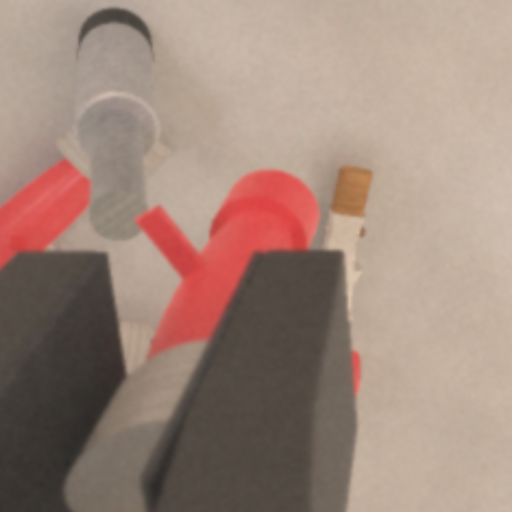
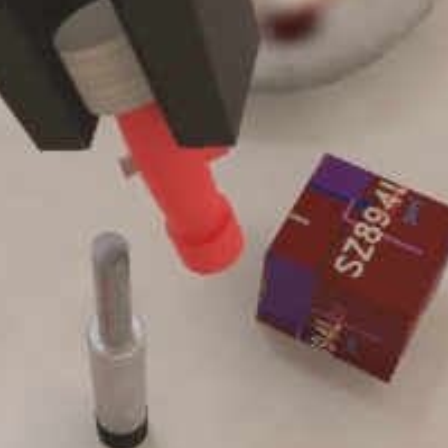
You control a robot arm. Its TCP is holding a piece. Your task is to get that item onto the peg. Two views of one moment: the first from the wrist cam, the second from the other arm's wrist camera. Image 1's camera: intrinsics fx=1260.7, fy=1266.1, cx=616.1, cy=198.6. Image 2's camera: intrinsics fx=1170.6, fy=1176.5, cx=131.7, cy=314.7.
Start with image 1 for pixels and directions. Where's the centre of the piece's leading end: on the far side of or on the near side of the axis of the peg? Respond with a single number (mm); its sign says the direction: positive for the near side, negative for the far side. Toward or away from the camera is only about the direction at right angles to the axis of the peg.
0.2
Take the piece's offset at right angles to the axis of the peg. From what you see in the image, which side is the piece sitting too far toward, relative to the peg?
The right
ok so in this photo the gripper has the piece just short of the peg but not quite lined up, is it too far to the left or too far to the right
too far to the right
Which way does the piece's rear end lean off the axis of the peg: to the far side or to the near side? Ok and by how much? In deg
0.2° to the near side
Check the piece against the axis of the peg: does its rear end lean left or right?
Left
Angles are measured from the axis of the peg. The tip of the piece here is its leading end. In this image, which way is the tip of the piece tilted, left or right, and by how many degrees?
Right, 17.9 degrees
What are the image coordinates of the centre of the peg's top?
[119, 215]
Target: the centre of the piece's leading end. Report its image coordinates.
[273, 210]
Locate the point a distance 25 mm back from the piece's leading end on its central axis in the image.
[228, 299]
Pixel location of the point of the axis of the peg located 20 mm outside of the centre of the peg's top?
[120, 281]
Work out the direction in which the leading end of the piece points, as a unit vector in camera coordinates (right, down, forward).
[-0.04, -0.40, 0.91]
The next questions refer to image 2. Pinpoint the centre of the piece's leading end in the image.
[212, 247]
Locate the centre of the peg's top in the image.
[109, 248]
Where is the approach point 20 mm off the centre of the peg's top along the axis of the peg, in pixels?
[105, 188]
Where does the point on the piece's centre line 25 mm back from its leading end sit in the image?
[172, 163]
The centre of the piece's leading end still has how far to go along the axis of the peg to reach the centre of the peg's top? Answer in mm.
6.2 mm
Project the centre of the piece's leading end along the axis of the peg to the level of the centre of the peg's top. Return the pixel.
[210, 264]
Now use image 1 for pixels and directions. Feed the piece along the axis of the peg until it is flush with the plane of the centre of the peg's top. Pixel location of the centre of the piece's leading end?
[268, 193]
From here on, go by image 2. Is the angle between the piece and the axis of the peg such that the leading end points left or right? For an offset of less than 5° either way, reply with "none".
Right
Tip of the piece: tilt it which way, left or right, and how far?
17.5° to the left
